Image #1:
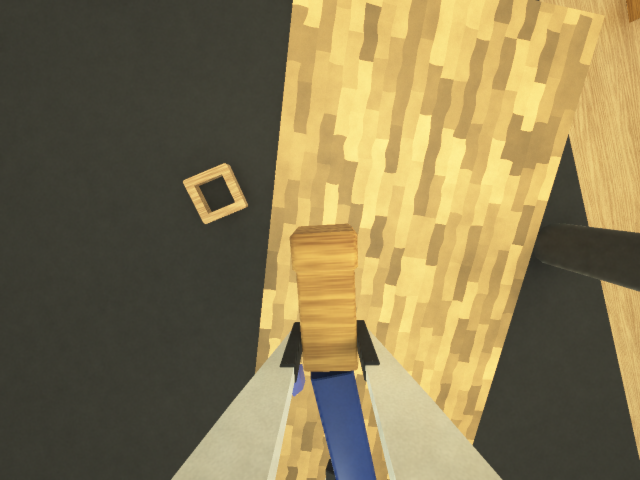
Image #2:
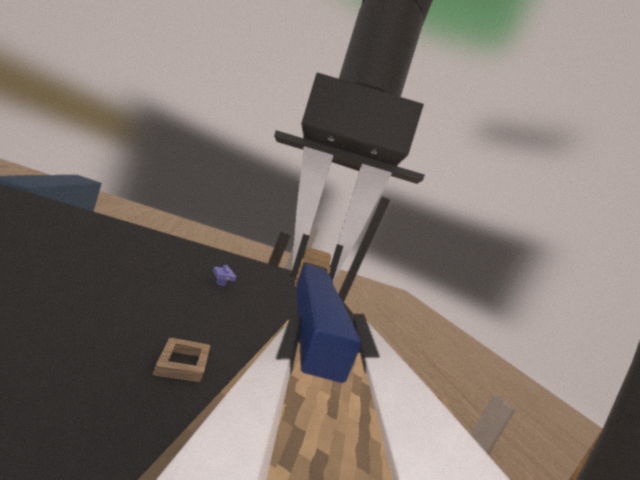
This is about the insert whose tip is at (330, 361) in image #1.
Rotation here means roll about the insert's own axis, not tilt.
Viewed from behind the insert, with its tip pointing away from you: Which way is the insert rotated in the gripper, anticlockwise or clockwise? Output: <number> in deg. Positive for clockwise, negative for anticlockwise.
23
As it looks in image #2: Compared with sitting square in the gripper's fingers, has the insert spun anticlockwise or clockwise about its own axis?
Clockwise
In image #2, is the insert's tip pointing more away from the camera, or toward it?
Away
